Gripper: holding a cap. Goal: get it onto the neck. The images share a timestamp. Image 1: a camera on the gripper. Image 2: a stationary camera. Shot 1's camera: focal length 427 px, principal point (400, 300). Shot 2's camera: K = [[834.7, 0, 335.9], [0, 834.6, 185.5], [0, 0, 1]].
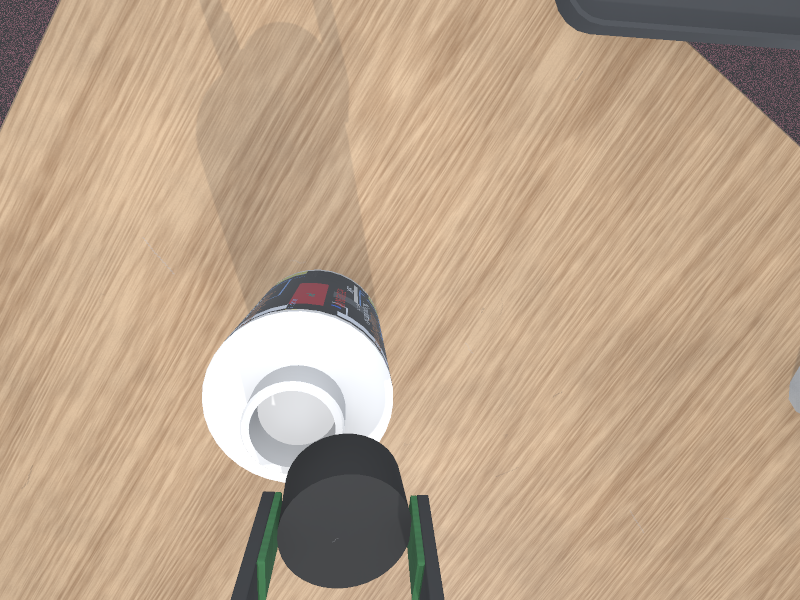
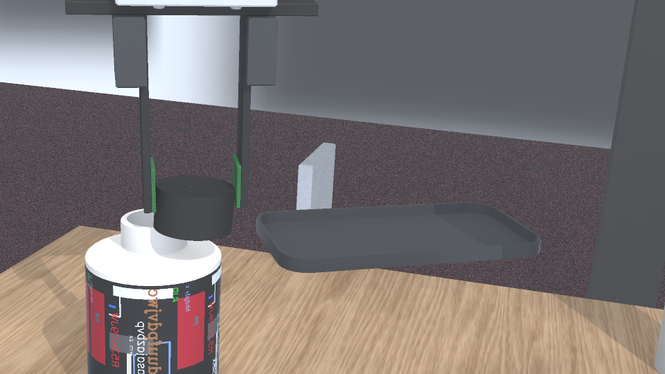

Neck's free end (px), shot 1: (292, 429)
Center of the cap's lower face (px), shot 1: (343, 484)
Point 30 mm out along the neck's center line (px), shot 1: (277, 489)
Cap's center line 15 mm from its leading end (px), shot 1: (345, 515)
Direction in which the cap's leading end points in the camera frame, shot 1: [-0.16, -0.23, 0.96]
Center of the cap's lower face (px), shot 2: (192, 227)
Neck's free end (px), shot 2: (154, 218)
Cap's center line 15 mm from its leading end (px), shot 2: (194, 199)
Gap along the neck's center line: 1.1 mm
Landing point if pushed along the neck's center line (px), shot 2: (192, 229)
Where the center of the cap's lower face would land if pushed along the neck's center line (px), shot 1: (343, 482)

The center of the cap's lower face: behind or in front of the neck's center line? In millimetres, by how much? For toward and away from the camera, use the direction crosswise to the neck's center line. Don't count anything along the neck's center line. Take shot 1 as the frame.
18.7 mm behind

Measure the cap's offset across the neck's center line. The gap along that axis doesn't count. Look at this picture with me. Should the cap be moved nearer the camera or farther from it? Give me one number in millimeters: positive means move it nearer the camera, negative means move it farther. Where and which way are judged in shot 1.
+18.7 mm

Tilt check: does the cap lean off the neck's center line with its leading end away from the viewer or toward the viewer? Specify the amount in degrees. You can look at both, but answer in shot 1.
1° away
